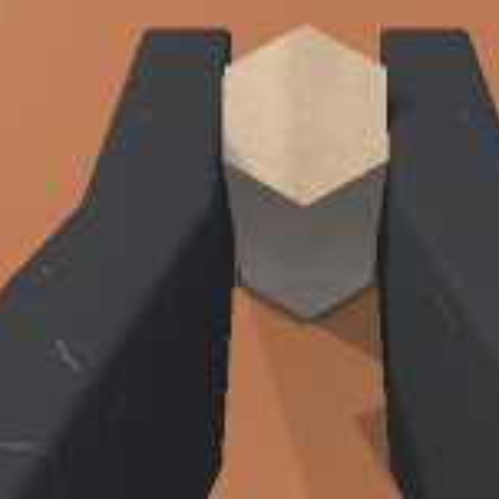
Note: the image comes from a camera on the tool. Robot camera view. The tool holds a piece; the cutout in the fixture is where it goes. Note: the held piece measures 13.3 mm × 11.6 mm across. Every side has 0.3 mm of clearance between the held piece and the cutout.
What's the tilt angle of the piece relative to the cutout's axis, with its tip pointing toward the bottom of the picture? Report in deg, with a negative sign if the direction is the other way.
0
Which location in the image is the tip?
(306, 246)
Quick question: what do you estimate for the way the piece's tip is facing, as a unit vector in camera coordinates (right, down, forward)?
[0.00, 0.38, 0.92]
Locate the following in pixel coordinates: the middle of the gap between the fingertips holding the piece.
(305, 153)
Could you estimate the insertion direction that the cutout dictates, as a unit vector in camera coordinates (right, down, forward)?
[0.00, 0.38, 0.92]
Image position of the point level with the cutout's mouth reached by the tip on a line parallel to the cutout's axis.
(306, 246)
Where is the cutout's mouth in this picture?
(305, 246)
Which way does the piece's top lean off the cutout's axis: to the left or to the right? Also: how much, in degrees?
0°
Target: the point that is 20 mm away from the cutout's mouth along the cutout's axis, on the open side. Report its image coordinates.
(305, 192)
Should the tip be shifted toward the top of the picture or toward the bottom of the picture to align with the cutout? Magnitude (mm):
0 mm
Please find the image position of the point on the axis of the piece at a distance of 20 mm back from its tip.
(306, 191)
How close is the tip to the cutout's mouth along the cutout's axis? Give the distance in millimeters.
Hard to tell when looking along the axis: roughly 0 to 4 mm. A look from the side would help.
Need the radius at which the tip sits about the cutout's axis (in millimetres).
0 mm
